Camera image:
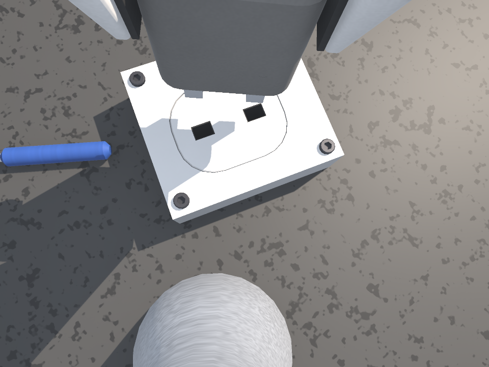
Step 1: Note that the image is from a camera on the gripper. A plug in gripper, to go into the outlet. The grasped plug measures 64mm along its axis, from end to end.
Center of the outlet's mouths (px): (228, 121)
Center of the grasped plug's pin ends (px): (224, 95)
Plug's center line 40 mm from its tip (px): (228, 27)
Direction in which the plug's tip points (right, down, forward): [-0.08, 0.19, 0.98]
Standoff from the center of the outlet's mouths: 12.4 mm
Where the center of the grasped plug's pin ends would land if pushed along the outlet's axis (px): (224, 109)
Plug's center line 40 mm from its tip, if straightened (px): (224, 29)
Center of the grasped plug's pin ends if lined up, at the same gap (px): (229, 109)
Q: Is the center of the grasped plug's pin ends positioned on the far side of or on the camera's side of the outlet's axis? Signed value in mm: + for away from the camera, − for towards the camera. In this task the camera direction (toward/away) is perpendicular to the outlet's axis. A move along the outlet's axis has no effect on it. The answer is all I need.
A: 5.2
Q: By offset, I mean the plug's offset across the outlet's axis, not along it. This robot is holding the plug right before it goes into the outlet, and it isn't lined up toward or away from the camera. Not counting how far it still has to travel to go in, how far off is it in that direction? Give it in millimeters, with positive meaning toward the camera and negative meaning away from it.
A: -5.2 mm
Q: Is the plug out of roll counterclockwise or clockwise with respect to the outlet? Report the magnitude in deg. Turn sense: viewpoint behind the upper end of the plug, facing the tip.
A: Clockwise, 24°
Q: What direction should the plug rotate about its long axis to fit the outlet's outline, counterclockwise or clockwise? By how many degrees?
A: Counterclockwise, 24°
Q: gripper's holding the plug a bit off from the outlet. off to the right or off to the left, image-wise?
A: to the left
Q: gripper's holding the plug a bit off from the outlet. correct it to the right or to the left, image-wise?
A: to the right
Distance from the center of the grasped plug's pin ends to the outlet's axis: 5.5 mm
